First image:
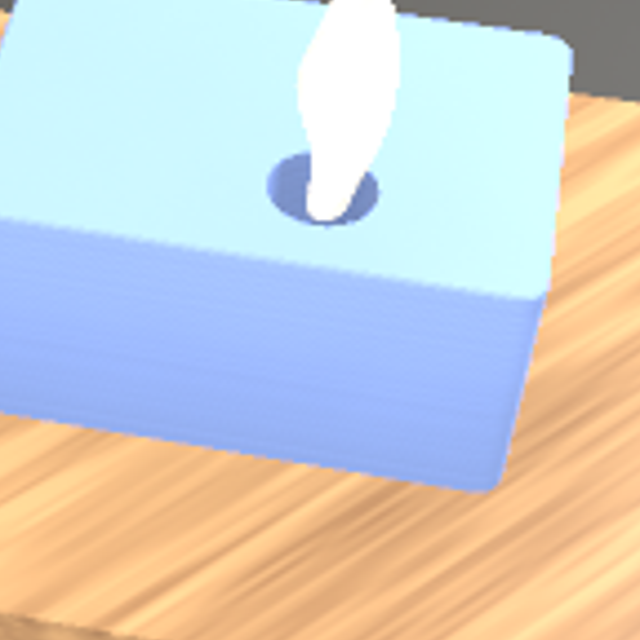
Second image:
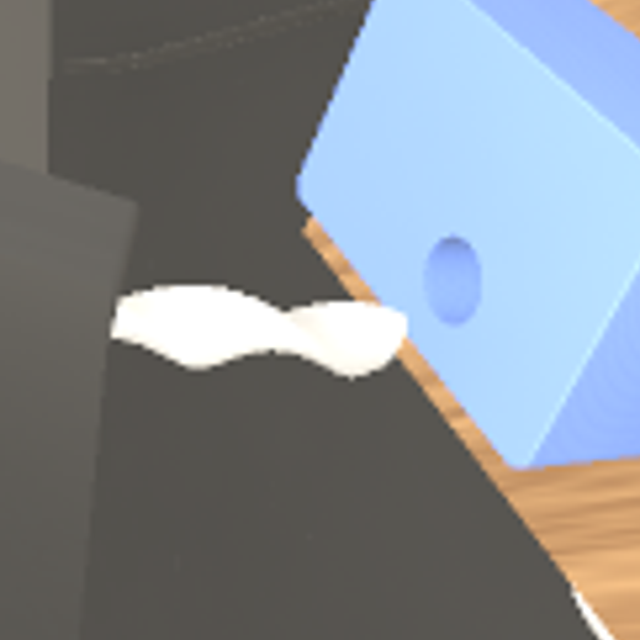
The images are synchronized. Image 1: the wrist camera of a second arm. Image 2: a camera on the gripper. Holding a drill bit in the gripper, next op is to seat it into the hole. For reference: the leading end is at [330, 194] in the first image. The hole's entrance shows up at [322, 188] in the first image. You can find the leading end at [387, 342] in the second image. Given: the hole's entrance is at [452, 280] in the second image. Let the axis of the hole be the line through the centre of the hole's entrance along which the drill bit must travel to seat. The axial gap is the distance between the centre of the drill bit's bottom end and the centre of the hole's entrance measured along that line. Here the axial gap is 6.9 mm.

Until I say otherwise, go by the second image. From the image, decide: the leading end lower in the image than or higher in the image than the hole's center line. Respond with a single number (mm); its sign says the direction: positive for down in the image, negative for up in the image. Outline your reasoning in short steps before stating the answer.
Leading end at [387, 342], hole at [452, 280]
Gap along the axis ≈ 6.9 mm
Pushed straight in, it lands at [430, 340]
Its miss has a component of 59.4 px down in the image
Scale that way ≈ 8.18 px/mm
Offset = 59.4 / 8.18 = 7.3 mm
Answer: 7.3
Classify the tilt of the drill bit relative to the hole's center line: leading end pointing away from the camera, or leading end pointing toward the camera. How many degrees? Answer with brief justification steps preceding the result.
Leading end at [387, 342]
30 mm back along its center line: [183, 325]
If it were straight, that would be at [172, 349]
The difference has a component of 9.1 px toward the camera
At about 4.58 px/mm, that's 9.1 / 4.58 = 2.0 mm
Its tail end leans asin(2.0 / 30) = 4° that way, so its leading end points away from the camera
Answer: 4° away
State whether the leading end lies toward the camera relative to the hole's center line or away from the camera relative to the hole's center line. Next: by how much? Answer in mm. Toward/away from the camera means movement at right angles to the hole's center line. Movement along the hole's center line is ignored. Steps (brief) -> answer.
The second image: leading end at [387, 342], hole at [452, 280]
The first image: leading end at [330, 194], hole at [322, 188]
Let g be the gap along the axis, d the offset away from the second image's camera, and s the offset downward in the second image
s ≈ 7.3 mm
In the second image it looks 8.0 mm out along the axis: 0.75 g + 0.66 d - 0.02 s = 8.0
In the first image it looks -0.5 mm out along the axis: 0.75 g - 0.4 d - 0.52 s = -0.5
Solving: g = 6.8 mm, d = 4.6 mm
Answer: 4.6 mm away
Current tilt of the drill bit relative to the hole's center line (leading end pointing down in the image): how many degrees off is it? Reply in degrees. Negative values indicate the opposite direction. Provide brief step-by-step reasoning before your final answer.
Leading end at [387, 342]
30 mm back along its center line: [183, 325]
If it were straight, that would be at [172, 349]
The difference has a component of 23.8 px up in the image
At about 9.33 px/mm, that's 23.8 / 9.33 = 2.6 mm
Its tail end leans asin(2.6 / 30) = 5° that way, so its leading end points down in the image
Answer: 5
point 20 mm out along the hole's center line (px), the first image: [346, 24]
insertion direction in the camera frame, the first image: [-0.01, 0.68, 0.73]
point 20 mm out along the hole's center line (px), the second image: [320, 280]
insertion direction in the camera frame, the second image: [0.82, 0.09, 0.57]
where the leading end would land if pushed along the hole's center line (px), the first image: [322, 248]
